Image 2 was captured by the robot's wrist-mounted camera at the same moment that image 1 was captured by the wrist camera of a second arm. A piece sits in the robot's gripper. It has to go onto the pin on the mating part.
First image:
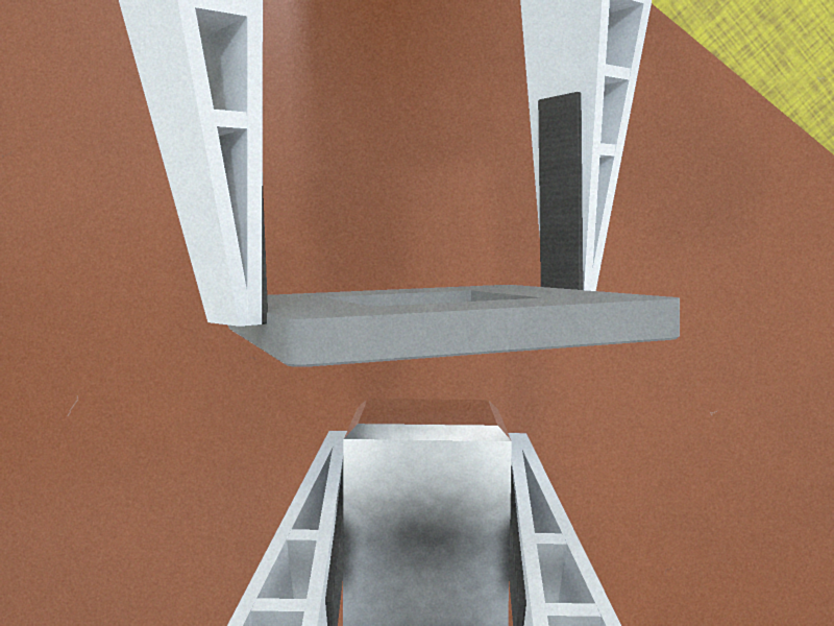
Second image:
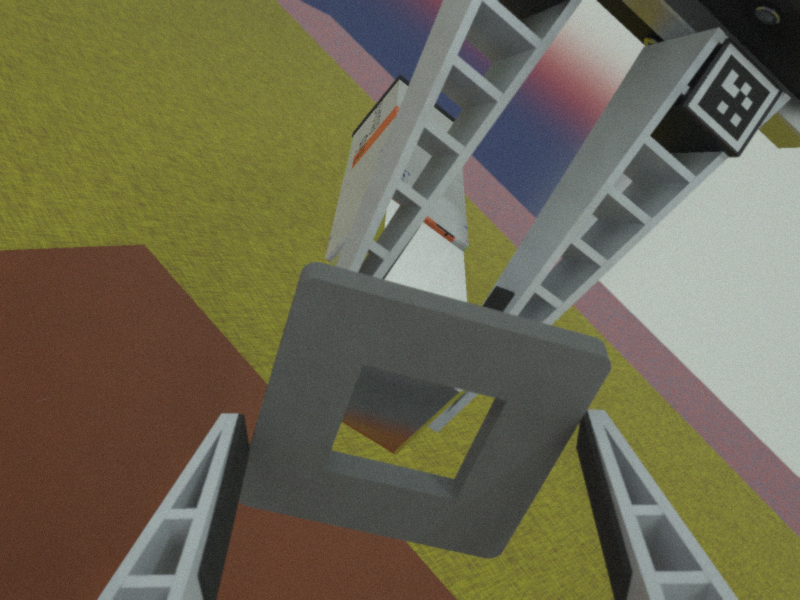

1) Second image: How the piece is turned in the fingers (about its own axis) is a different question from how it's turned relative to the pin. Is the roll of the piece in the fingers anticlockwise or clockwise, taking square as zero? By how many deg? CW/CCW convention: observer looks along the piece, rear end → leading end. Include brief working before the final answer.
Across its leading end, its midline runs from (268, 380) to (547, 449)
Square in the fingers, that would run from (266, 417) to (558, 414)
So it's rolled about 19° clockwise
Answer: 19 deg clockwise
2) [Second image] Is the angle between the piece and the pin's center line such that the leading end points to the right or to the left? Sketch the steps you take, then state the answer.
Leading end at (412, 415)
10 mm back along its center line: (412, 457)
If it were straight, that would be at (410, 456)
The difference has a component of 1.8 px to the right
At about 6.14 px/mm, that's 1.8 / 6.14 = 0.3 mm
Its rear end leans asin(0.3 / 10) = 2° that way, so its leading end points to the left
Answer: Left
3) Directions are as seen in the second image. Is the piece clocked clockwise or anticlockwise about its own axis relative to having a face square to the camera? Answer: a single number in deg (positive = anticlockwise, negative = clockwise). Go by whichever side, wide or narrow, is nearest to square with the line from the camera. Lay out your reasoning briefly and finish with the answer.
Across its leading end, its midline runs from (268, 380) to (547, 449)
Square to the camera, that would run from (266, 417) to (558, 414)
So it's rolled about 19° clockwise
Answer: -19
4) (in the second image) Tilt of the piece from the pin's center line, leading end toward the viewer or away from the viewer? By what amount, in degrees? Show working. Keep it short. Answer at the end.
If it were straight, the piece would be seen about 41° from end-on
It's seen about 42° from end-on
Its rear end leans 42 - 41 = 1° away from the viewer, so its leading end points toward the viewer
Answer: 1 deg toward
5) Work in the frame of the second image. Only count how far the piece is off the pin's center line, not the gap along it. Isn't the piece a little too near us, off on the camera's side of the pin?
Yes
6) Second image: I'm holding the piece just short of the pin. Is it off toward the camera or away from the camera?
It's off toward the camera.
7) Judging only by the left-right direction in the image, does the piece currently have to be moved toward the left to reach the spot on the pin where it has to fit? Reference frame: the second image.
Yes
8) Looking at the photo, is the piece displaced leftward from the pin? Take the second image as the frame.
No
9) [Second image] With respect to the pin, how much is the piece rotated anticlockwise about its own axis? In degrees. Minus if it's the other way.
21
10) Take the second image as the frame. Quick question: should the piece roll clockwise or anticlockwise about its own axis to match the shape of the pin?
Clockwise
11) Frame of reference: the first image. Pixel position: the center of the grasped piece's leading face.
(428, 333)
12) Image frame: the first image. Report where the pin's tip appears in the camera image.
(427, 410)
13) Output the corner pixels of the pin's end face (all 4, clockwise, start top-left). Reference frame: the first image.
(367, 398), (488, 399), (497, 425), (357, 423)
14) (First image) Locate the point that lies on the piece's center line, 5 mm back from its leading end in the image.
(427, 298)
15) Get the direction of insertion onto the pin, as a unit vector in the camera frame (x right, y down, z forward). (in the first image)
[-0.01, 1.00, 0.08]
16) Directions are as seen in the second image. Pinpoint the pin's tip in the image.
(385, 396)
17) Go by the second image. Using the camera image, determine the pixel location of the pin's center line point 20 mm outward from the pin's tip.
(379, 471)
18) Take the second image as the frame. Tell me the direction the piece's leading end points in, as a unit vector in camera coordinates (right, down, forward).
[0.00, -0.55, 0.83]
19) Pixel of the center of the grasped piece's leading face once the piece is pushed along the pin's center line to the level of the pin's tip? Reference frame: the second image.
(413, 370)
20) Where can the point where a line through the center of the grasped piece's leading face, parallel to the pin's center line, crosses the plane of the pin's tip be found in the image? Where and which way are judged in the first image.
(427, 422)
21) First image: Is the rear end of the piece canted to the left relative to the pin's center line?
Yes
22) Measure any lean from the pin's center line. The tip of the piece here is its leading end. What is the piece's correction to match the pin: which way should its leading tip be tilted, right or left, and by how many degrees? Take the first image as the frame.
Left, 2 degrees
